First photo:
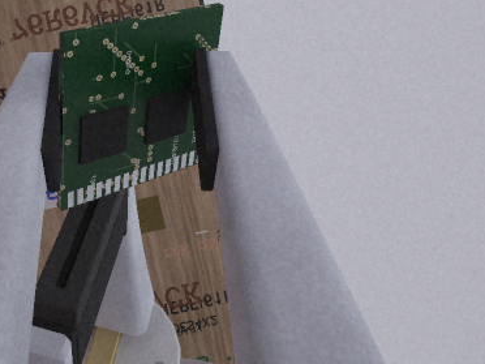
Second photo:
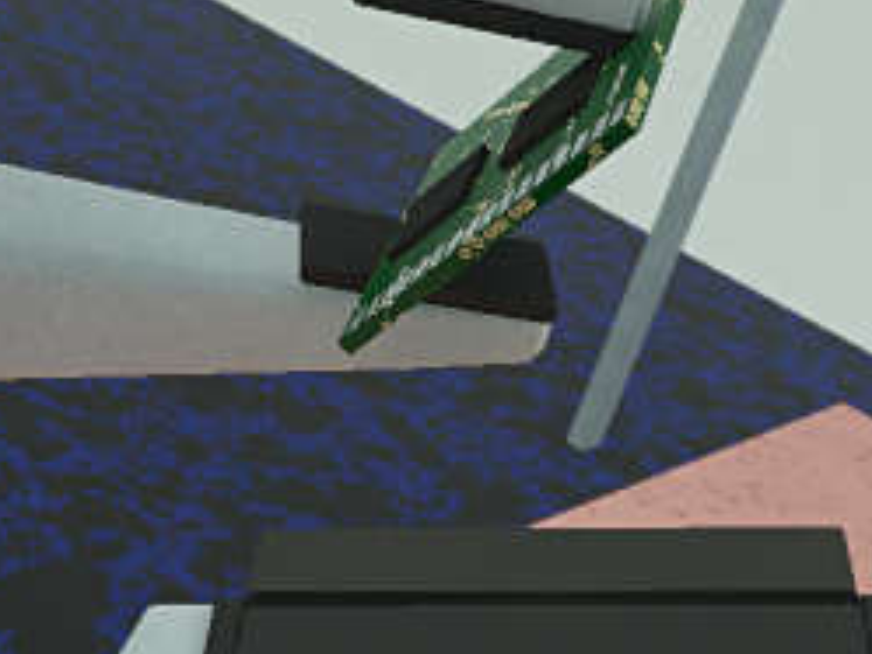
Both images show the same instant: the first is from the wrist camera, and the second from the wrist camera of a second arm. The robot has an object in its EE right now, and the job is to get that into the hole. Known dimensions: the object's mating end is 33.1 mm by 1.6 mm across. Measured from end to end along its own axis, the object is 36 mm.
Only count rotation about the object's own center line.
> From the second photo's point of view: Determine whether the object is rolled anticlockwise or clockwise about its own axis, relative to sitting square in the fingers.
Clockwise
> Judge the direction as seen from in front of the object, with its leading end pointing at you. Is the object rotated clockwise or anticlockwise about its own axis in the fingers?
Clockwise
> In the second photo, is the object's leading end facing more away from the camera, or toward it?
Toward
